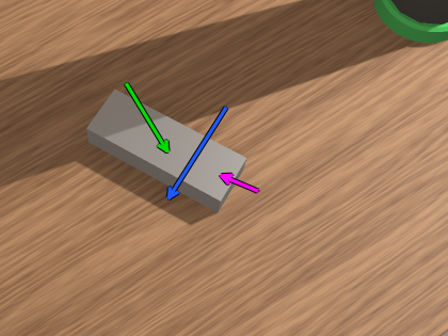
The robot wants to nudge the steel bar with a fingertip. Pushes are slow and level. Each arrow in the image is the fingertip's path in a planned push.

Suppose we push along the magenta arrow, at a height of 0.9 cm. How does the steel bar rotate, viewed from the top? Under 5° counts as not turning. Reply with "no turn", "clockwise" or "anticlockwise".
no turn
